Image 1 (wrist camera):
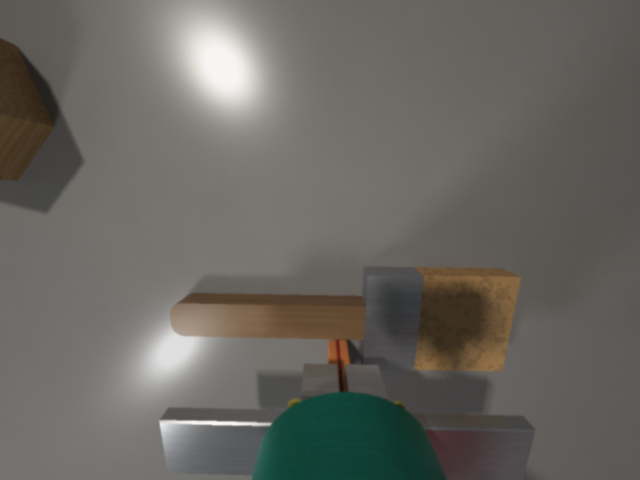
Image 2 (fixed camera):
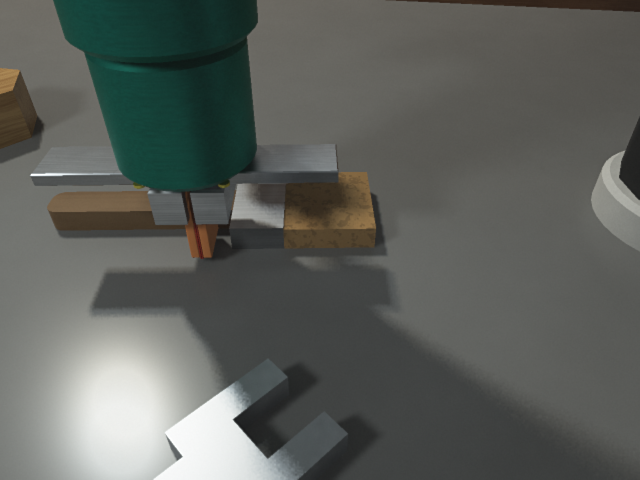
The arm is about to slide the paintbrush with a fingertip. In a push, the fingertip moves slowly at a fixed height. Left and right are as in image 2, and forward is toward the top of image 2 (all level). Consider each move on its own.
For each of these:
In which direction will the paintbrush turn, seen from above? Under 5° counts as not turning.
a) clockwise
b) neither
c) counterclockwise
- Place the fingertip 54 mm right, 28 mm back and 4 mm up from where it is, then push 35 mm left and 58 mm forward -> c
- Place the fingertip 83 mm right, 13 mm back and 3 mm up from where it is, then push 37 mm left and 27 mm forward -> c
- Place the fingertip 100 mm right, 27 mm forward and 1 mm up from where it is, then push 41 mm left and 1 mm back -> b
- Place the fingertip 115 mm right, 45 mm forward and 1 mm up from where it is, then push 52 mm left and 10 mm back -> b
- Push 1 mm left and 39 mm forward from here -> a
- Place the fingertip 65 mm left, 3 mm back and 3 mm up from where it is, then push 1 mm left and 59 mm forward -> a
